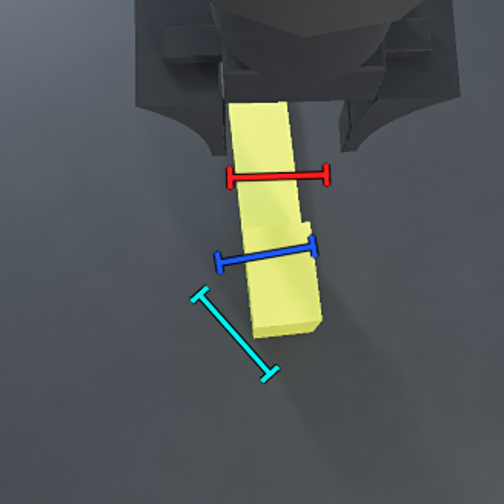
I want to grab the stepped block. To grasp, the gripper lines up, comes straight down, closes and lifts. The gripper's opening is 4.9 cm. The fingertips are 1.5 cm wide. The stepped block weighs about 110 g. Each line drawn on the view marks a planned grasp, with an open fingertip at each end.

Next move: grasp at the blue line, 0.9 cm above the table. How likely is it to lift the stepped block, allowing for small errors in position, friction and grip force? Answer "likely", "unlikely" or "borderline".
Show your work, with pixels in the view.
Open fingertips: (218, 262) and (313, 246)
Way in: clear.
The fingers overlap it by 5.8 cm from their tips.
Width at the pads: 3.0 cm
Once gripped, the pads press on it head-on.
Weight: about 110 g
Center of mass: (275, 247), 0.1 cm horizontally from the middle of where it's gripped
The pads can hold that.
Answer: likely
